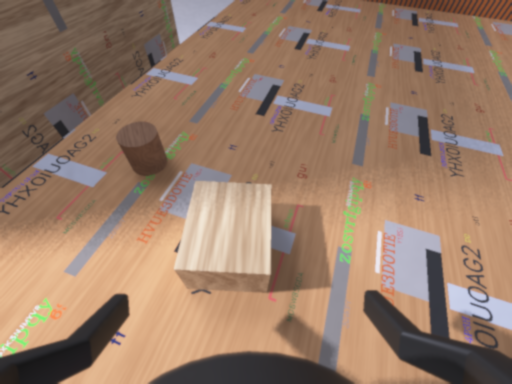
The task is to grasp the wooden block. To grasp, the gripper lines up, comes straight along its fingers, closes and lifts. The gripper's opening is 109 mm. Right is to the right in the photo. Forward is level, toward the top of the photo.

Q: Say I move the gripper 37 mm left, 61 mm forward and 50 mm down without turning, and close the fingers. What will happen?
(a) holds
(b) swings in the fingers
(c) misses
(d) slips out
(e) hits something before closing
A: a
